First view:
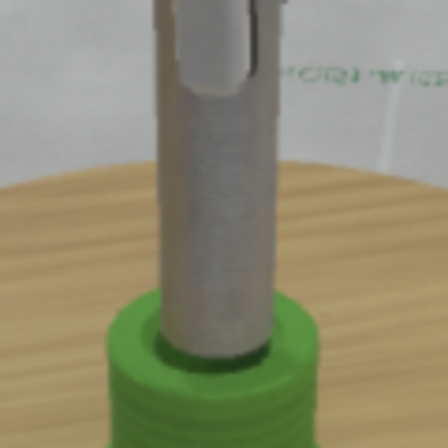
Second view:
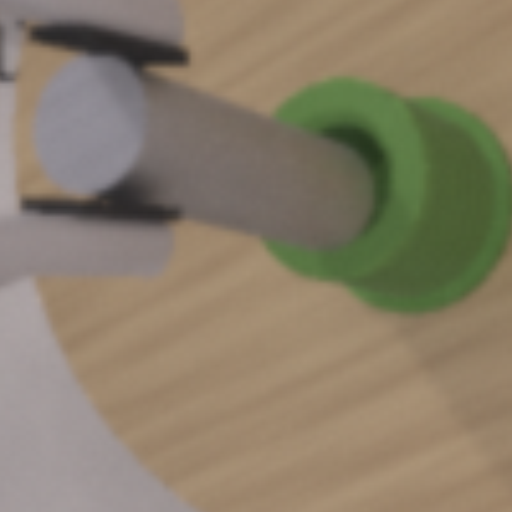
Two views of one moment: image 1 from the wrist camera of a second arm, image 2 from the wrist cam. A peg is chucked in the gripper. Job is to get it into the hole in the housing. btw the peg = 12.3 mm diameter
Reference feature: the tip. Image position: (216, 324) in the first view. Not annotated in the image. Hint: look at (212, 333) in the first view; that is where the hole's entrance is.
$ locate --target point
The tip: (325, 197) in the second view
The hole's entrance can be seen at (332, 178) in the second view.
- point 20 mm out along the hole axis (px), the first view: (212, 174)
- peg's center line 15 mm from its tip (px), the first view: (217, 204)
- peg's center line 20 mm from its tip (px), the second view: (225, 166)
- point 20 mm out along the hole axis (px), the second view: (235, 145)
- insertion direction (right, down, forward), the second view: [0.44, 0.05, 0.90]
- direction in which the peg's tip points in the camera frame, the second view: [0.44, 0.05, 0.90]
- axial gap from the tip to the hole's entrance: 3.0 mm
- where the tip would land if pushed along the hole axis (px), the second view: (338, 201)
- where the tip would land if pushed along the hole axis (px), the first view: (216, 347)
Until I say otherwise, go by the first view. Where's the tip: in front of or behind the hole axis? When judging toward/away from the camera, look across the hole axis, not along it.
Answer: in front
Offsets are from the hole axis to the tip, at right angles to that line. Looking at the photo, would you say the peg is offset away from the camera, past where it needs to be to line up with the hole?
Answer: No
